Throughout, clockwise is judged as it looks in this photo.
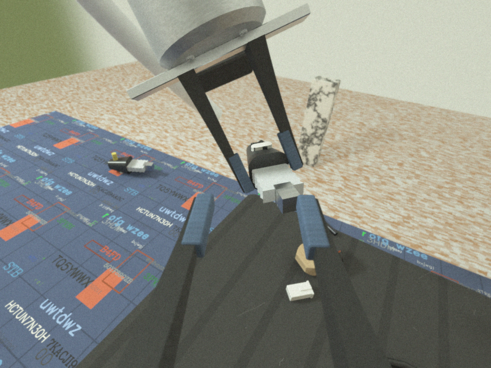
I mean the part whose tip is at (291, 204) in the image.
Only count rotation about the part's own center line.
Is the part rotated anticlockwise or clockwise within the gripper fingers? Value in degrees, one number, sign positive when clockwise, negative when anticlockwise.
16.7
